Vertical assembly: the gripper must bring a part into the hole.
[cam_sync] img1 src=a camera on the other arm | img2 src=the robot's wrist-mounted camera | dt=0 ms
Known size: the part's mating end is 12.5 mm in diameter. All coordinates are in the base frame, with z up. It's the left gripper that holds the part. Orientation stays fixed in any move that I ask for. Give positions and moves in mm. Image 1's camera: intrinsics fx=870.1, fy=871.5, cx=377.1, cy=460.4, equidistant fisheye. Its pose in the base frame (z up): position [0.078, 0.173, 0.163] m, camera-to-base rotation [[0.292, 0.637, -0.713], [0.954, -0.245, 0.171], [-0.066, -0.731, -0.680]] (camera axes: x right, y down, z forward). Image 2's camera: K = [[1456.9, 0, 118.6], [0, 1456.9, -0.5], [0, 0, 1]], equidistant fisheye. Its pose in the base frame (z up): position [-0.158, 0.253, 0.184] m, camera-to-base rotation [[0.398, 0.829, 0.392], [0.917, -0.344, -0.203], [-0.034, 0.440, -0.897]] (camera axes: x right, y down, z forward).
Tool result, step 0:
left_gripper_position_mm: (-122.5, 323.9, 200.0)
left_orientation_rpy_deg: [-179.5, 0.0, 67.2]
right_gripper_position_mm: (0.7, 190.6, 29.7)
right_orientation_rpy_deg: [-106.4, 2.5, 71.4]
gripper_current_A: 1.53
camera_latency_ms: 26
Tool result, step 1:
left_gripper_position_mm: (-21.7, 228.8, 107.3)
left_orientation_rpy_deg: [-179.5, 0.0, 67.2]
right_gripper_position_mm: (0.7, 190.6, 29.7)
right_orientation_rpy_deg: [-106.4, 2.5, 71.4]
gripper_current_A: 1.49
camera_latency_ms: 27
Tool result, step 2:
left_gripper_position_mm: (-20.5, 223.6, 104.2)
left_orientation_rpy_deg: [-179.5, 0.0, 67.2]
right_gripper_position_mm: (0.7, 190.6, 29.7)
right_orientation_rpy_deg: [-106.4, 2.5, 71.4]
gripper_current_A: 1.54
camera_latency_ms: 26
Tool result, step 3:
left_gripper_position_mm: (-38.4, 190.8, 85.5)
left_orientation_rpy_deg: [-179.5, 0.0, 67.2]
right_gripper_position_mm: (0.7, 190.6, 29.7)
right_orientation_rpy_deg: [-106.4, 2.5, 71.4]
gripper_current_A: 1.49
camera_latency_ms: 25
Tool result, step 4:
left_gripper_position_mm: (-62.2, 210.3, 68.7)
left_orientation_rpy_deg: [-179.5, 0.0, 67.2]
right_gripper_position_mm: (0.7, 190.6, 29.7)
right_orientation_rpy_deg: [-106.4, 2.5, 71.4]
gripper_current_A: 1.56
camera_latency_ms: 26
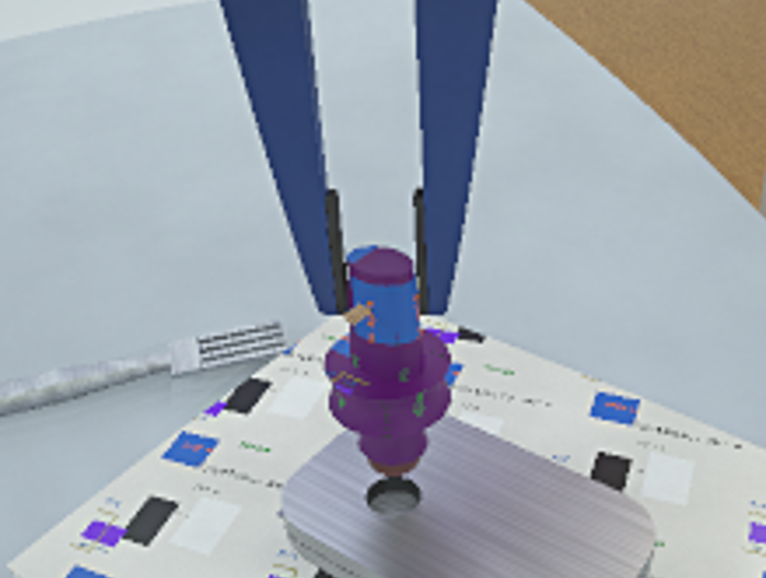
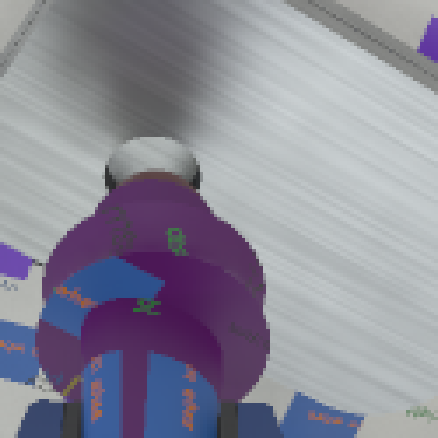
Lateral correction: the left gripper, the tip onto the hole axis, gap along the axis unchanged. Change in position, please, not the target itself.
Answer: (1.6, -1.2, 0.0)
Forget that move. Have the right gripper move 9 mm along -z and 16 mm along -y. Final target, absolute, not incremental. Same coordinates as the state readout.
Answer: (0.7, 174.6, 20.7)
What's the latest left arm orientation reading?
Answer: [-179.5, 0.0, 67.2]
